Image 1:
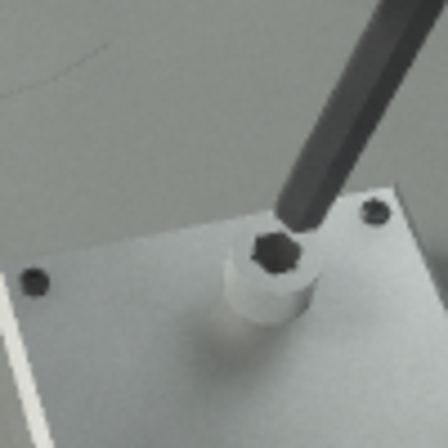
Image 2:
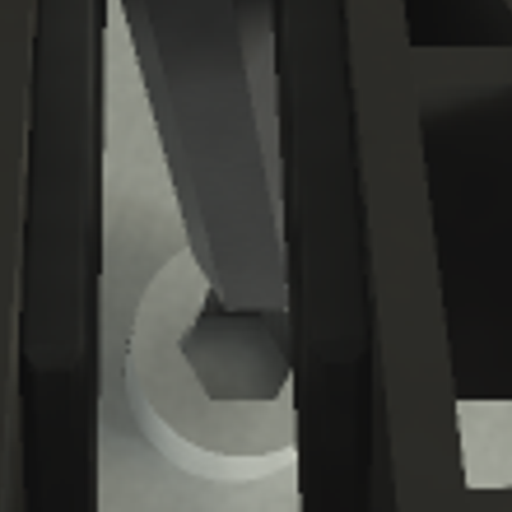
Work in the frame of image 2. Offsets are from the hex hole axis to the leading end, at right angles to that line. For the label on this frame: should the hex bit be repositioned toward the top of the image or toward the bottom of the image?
Bottom
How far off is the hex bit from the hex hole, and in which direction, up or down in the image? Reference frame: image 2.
2 mm up
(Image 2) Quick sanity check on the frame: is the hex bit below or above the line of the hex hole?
Above
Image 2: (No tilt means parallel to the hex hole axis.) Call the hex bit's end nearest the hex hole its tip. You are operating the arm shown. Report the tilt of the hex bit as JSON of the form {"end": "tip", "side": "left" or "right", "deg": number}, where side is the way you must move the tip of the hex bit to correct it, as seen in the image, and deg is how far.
{"end": "tip", "side": "left", "deg": 8}
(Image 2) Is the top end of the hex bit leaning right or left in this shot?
Left.
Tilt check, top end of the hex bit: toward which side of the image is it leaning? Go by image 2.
Left
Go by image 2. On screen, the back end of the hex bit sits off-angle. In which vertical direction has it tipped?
Up
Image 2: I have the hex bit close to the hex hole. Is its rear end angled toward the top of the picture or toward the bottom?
Top
